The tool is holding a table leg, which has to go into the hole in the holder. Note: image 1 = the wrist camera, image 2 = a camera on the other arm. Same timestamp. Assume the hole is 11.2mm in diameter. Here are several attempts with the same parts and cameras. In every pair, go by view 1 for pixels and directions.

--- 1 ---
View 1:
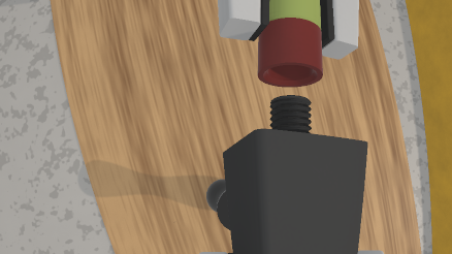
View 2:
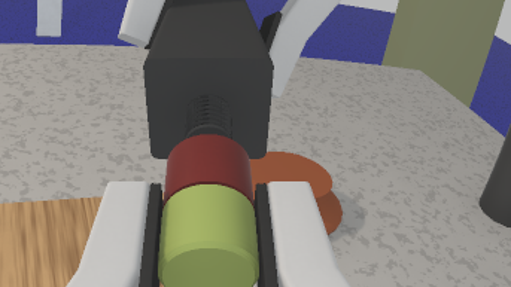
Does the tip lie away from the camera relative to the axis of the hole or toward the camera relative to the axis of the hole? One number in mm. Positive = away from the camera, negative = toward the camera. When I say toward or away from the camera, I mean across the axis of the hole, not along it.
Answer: 0

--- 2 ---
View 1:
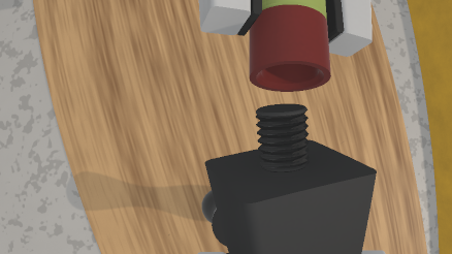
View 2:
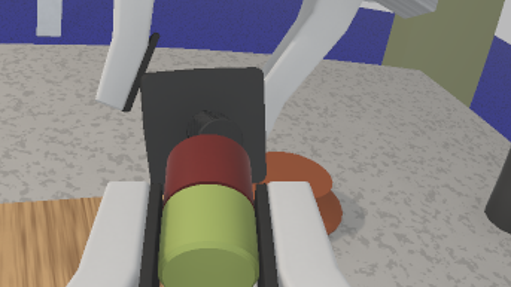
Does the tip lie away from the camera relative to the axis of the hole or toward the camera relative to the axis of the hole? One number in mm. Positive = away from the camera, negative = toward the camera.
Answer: -2

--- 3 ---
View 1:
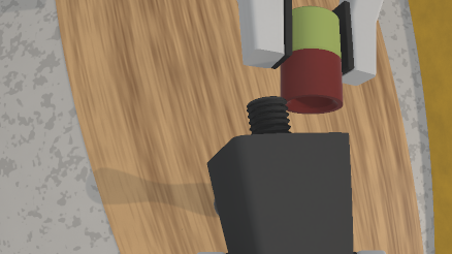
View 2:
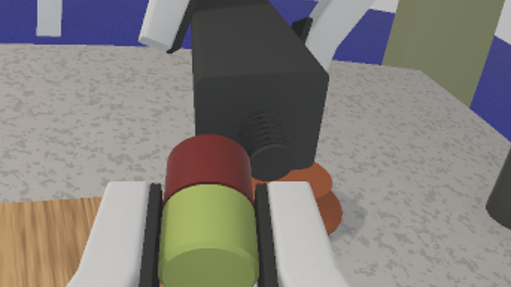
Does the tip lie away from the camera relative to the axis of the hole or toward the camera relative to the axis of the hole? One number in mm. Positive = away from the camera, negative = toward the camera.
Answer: -5

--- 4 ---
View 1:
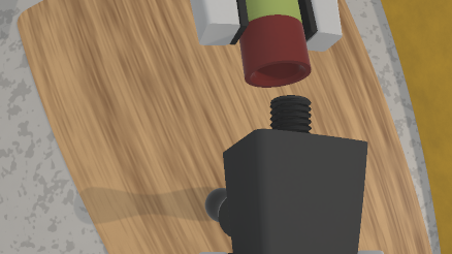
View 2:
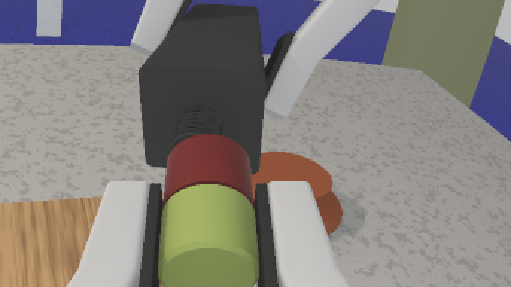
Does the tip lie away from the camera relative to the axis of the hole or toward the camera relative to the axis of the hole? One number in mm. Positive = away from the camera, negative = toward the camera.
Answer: 3

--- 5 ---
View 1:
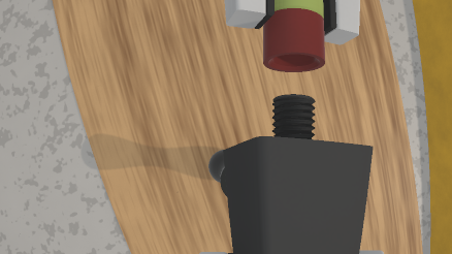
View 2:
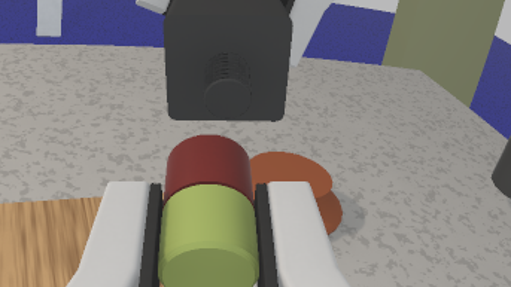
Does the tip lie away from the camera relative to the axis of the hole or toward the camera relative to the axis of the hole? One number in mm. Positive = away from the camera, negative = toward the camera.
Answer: -8

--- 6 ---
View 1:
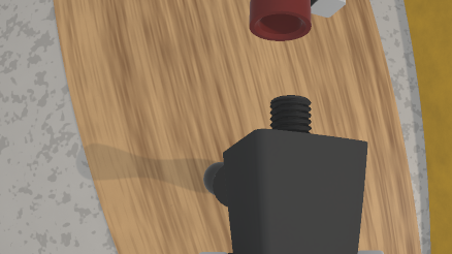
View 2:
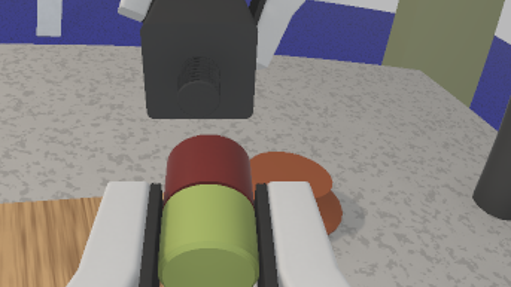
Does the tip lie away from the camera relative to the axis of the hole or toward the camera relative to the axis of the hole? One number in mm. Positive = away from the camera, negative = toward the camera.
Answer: 0
